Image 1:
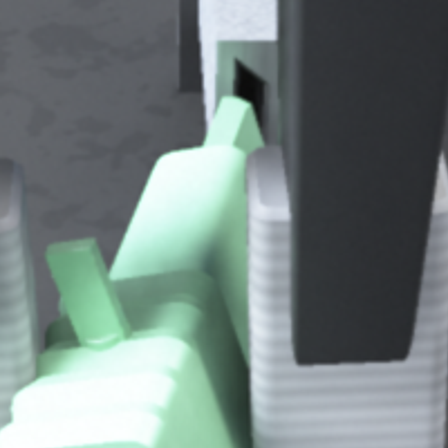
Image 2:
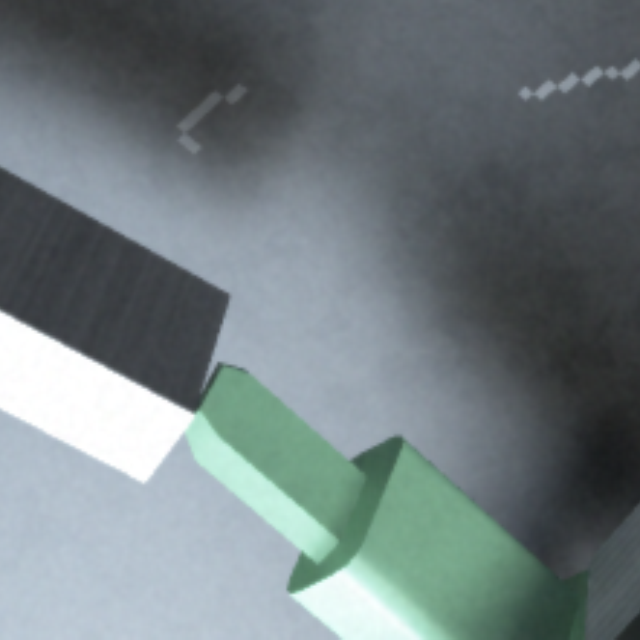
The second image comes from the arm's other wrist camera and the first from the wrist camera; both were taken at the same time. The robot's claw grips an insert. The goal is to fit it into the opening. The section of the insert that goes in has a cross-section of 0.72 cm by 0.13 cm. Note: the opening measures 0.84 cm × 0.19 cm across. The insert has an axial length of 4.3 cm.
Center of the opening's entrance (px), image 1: (250, 118)
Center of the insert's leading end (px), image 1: (251, 127)
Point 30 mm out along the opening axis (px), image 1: (278, 381)
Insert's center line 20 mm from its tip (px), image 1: (193, 287)
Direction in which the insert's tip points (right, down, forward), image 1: [0.22, -0.58, 0.78]
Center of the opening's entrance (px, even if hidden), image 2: (190, 383)
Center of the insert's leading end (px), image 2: (206, 390)
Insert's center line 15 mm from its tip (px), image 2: (383, 544)
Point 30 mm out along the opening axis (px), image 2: (608, 608)
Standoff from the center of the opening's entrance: 1.0 mm
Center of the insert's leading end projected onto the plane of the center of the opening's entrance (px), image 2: (190, 382)
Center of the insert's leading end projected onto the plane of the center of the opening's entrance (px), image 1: (250, 119)
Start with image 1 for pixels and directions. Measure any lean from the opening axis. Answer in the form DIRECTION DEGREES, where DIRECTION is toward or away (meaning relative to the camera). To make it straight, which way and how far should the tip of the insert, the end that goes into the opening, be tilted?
toward 2
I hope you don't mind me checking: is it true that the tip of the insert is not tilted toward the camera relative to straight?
Yes
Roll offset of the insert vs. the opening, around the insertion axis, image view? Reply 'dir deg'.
ccw 19
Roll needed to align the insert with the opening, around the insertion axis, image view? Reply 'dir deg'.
cw 19
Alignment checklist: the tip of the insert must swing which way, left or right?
left
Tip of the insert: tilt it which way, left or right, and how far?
14° to the left
